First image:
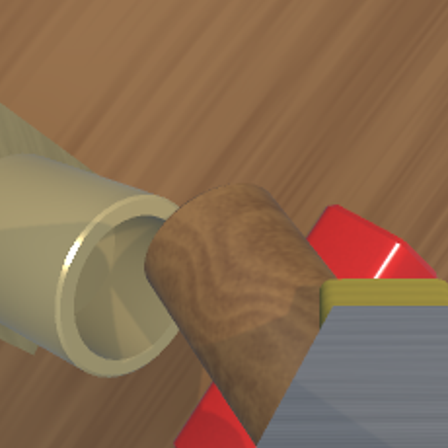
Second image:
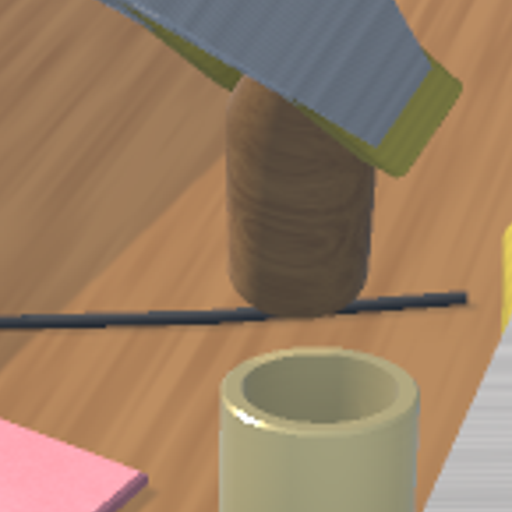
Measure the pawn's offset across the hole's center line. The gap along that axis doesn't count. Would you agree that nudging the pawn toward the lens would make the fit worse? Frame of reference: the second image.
No

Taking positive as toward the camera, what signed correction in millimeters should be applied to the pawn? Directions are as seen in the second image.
+8.4 mm

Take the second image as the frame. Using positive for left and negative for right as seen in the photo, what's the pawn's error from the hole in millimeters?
+2.8 mm

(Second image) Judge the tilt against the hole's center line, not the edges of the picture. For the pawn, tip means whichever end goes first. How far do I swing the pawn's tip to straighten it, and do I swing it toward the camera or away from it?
27°, toward the camera

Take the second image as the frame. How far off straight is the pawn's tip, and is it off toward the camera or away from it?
27°, away from the camera
